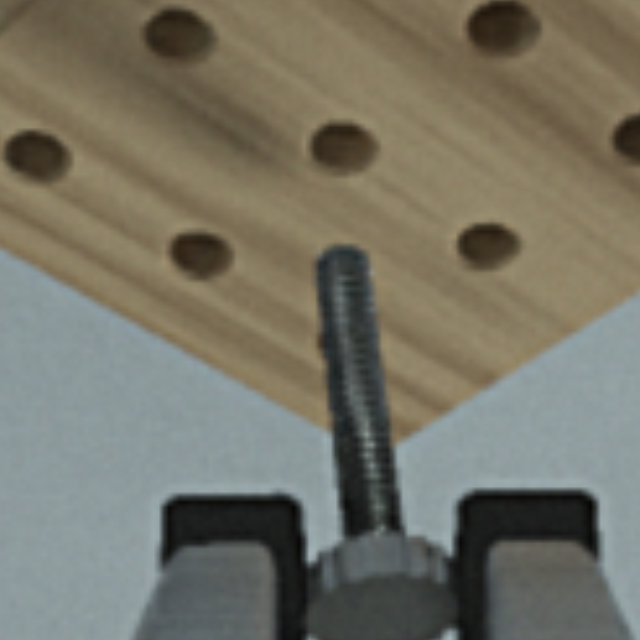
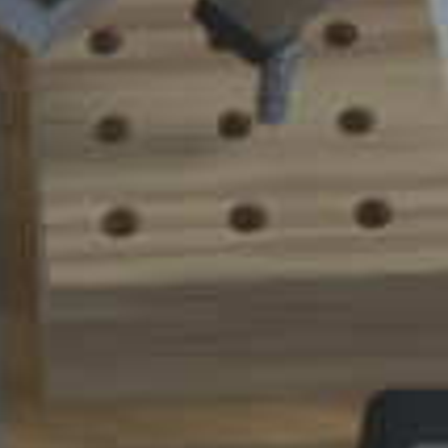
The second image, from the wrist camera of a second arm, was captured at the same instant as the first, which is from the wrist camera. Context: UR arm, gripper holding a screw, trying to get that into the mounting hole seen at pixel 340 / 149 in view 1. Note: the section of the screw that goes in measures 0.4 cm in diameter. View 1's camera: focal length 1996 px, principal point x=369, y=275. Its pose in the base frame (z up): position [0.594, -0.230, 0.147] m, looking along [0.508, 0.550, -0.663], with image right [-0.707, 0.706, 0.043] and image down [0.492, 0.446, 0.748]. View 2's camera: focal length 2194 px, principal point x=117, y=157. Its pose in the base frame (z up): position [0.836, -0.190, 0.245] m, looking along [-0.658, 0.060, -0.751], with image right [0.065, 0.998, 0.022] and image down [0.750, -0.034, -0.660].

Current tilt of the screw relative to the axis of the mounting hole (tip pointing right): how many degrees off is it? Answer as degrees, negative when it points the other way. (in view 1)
-2.9
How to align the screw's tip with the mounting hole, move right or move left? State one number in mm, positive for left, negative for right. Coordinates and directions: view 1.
-0.3
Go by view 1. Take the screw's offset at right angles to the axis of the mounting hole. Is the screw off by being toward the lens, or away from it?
Away from the lens, 5.4 mm.
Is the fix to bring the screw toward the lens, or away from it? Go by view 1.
Toward the lens, 5.4 mm.
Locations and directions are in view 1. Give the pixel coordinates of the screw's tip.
x=341, y=261
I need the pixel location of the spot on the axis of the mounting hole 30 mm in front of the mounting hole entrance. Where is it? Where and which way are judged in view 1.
x=357, y=512
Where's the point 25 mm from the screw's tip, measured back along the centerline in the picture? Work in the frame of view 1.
x=377, y=567
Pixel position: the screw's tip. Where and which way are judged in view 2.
x=270, y=116
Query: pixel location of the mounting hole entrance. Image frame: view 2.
x=232, y=123
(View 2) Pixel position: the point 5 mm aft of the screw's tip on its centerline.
x=274, y=86
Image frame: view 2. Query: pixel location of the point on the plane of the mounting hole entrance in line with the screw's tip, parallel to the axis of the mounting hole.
x=266, y=146
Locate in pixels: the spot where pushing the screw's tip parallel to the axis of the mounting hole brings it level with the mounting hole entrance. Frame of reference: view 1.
x=339, y=204
